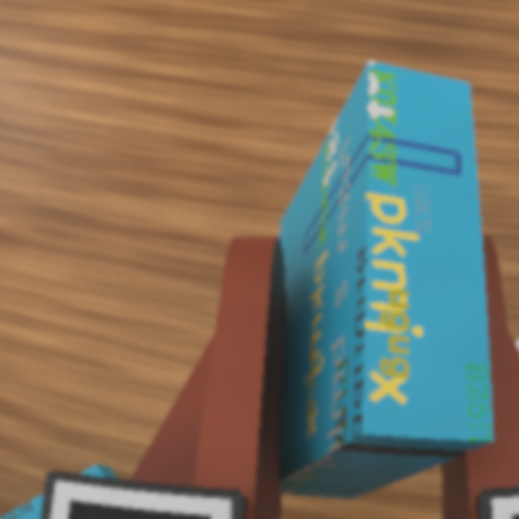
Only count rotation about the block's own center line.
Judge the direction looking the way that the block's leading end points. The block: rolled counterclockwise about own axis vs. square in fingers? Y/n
No
